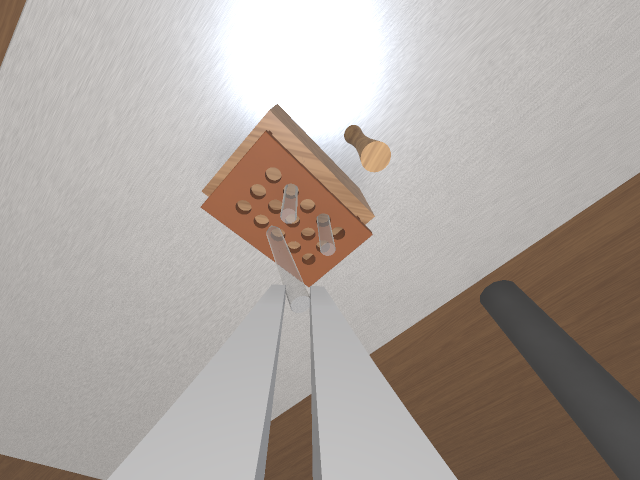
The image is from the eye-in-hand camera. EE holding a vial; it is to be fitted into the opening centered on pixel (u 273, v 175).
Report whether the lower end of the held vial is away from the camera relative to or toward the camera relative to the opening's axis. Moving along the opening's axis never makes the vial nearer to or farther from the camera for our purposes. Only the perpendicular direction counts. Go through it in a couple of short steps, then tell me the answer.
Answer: Tip at x=271, y=227, opening at x=273, y=175
Gap along the axis ≈ 20.9 mm
Pushed straight in, it lands at x=274, y=213
Its miss has a component of 36.1 px away from the camera
Scale that way ≈ 1.43 px/mm
Offset = 36.1 / 1.43 = 25.2 mm
Answer: Away
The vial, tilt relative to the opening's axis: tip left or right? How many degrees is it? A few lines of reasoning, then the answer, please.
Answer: Tip at x=271, y=227
50 mm back along its center line: x=289, y=274
If it were straight, that would be at x=261, y=276
The difference has a component of 27.3 px right
At about 2.18 px/mm, that's 27.3 / 2.18 = 12.5 mm
Its rear end leans asin(12.5 / 50) = 14° that way, so its tip points left
Answer: 14 degrees left
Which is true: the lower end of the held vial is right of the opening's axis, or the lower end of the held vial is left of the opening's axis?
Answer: Right
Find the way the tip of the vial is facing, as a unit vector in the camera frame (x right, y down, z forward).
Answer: [-0.31, -0.48, 0.82]
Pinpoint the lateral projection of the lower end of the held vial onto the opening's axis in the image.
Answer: x=269, y=186
